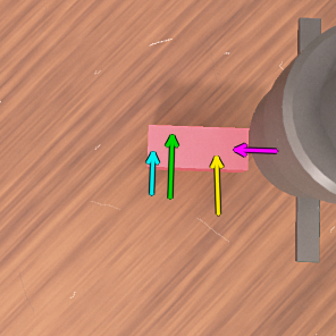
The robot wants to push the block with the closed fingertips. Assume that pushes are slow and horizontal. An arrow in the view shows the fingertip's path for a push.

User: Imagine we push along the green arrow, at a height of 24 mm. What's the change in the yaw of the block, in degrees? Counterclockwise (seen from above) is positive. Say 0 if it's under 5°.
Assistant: -38
